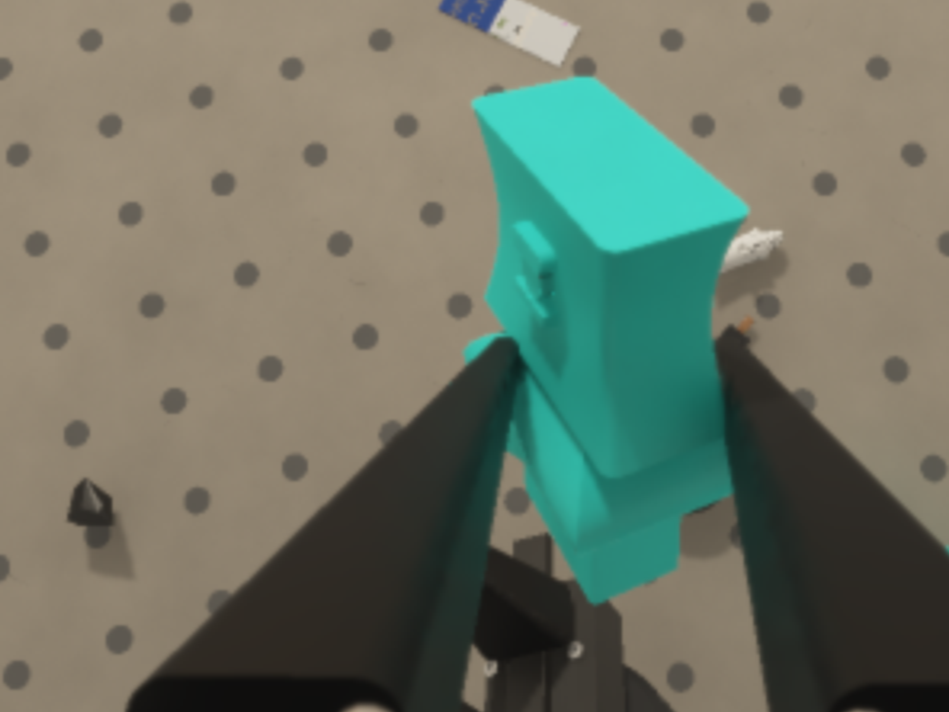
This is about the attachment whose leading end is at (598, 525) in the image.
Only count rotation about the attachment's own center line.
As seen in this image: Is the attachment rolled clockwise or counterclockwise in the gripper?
Counterclockwise
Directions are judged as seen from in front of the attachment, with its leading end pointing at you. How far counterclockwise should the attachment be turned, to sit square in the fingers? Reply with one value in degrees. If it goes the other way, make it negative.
28
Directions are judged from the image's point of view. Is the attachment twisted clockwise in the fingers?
No
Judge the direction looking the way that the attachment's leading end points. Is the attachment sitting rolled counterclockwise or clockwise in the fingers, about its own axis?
Counterclockwise
